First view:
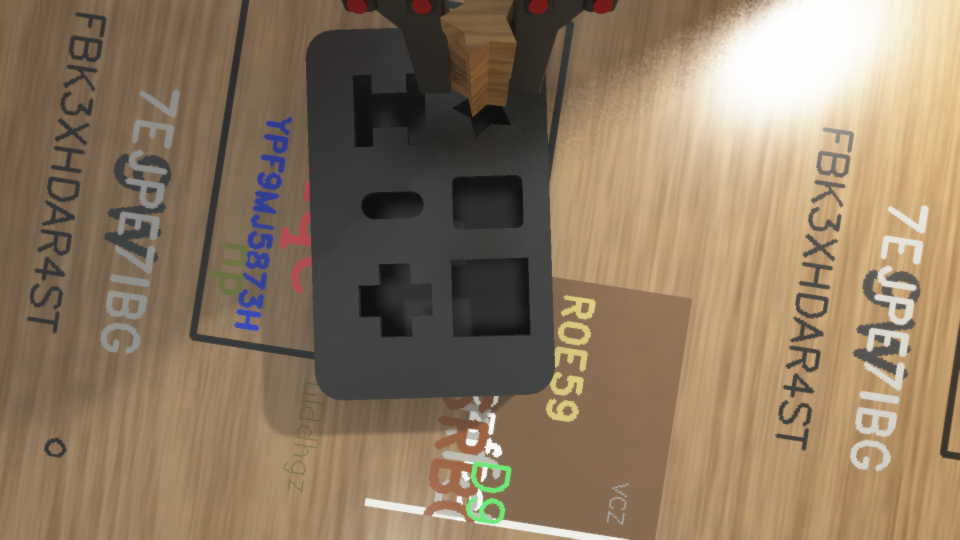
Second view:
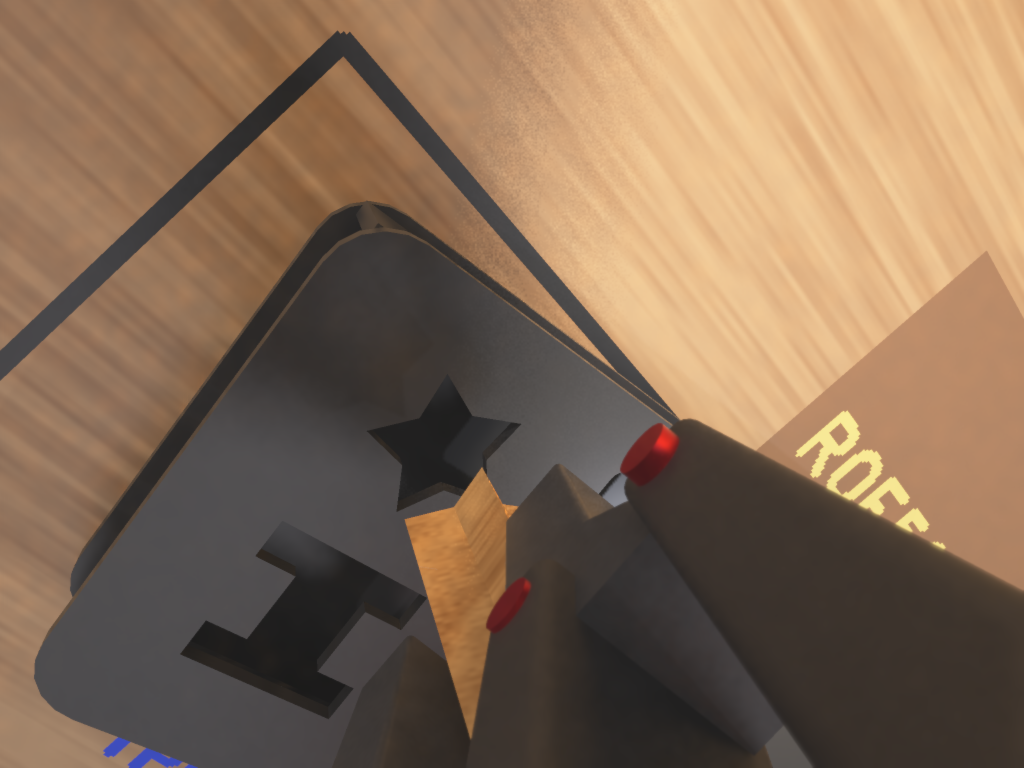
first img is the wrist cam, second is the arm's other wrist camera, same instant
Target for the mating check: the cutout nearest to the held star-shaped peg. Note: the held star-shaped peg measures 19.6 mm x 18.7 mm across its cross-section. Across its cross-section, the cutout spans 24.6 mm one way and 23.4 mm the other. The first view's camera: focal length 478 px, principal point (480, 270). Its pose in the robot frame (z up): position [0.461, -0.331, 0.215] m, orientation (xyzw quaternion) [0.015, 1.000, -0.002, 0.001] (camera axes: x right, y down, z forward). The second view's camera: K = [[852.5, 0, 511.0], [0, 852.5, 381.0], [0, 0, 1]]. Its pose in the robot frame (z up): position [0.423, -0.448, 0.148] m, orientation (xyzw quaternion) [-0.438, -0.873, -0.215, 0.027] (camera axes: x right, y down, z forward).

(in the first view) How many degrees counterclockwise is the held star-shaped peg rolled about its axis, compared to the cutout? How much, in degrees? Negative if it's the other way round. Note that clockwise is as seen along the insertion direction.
-2
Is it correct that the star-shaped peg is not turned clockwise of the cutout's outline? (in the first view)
No
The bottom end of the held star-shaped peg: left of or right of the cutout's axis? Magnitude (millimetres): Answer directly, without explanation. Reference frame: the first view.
1.2 mm left
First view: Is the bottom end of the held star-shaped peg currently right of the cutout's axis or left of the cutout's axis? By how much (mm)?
1.2 mm left
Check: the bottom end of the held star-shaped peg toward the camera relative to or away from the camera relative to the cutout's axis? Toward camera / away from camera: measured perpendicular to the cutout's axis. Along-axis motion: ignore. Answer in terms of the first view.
Toward
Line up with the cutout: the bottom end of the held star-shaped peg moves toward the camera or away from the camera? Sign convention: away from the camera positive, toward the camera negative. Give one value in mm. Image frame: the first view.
1.5
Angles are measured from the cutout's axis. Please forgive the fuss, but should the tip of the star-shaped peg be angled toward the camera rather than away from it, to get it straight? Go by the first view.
Yes
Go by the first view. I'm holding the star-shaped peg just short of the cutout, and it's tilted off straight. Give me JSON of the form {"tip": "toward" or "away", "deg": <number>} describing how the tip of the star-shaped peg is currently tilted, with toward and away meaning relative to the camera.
{"tip": "away", "deg": 2}
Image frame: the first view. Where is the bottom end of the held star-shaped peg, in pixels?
(481, 88)
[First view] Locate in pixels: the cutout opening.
(484, 107)
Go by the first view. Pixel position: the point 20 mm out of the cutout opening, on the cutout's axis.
(485, 87)
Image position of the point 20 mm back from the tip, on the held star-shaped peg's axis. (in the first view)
(482, 65)
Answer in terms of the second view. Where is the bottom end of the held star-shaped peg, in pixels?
(475, 535)
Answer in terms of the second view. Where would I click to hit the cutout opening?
(445, 450)
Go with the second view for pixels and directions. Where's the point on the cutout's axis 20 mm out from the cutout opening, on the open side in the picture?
(469, 512)
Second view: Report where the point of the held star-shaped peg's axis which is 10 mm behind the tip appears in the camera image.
(494, 578)
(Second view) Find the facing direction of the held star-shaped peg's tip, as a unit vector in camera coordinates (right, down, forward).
[-0.27, -0.37, 0.89]
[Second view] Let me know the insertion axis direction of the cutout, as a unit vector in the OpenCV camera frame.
[-0.24, -0.35, 0.91]
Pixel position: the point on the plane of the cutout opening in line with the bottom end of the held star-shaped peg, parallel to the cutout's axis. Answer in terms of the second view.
(447, 461)
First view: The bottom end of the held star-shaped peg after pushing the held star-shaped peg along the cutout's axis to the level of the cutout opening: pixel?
(481, 110)
